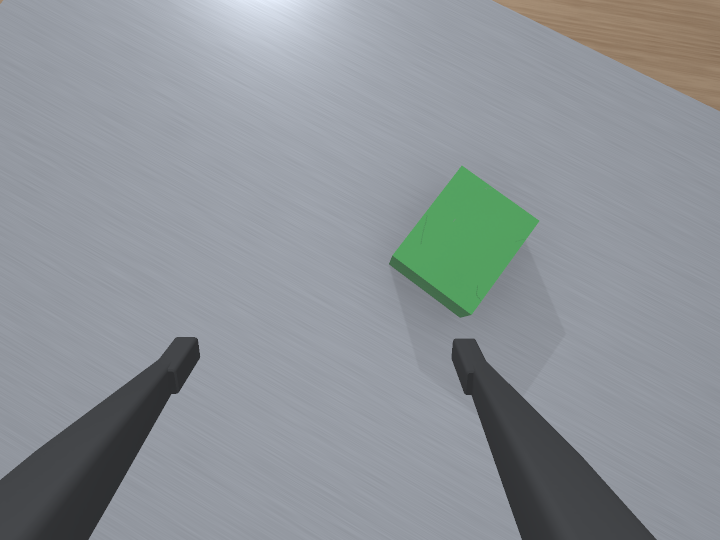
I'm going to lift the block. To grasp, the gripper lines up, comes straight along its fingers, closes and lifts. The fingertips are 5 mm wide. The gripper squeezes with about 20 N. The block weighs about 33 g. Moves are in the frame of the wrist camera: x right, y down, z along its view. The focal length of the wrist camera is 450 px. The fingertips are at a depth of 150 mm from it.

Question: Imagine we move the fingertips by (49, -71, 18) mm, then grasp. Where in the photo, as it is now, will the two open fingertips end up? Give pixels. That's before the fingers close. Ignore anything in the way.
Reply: (349, 148) and (574, 150)

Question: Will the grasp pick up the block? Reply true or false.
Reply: false
